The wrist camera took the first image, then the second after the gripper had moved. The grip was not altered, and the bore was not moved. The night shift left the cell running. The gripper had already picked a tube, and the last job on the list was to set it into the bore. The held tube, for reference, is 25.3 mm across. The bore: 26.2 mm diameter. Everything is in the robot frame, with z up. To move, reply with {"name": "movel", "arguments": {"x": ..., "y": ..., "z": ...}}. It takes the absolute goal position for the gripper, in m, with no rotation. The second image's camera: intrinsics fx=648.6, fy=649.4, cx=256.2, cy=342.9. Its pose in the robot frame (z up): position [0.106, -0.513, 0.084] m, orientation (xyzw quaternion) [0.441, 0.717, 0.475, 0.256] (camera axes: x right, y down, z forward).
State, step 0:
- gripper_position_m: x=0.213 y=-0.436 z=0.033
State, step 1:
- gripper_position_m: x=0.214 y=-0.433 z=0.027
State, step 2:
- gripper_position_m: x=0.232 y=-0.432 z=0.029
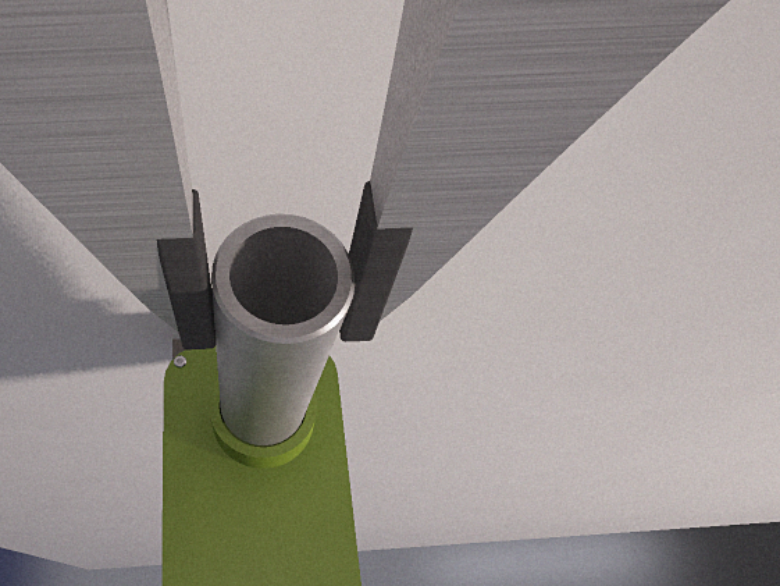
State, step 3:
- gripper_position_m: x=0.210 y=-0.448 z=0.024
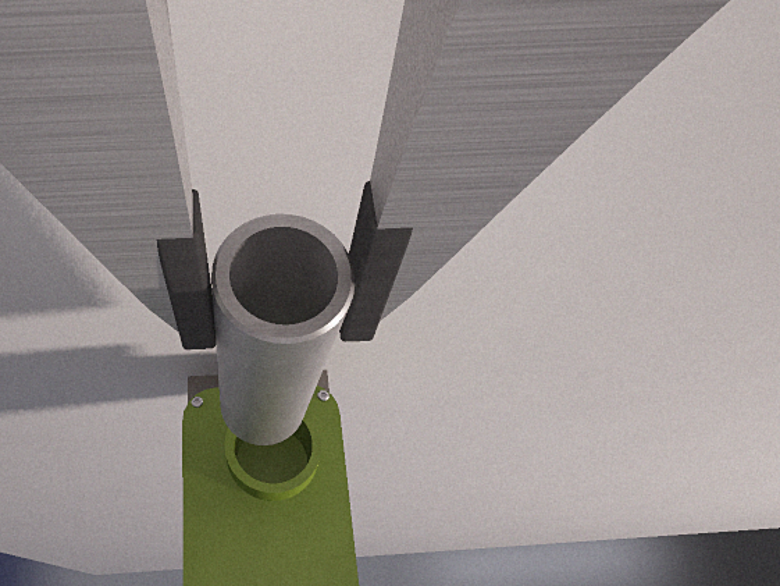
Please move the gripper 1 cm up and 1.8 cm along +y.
{"name": "movel", "arguments": {"x": 0.210, "y": -0.430, "z": 0.034}}

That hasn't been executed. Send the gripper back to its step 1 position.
{"name": "movel", "arguments": {"x": 0.214, "y": -0.433, "z": 0.027}}
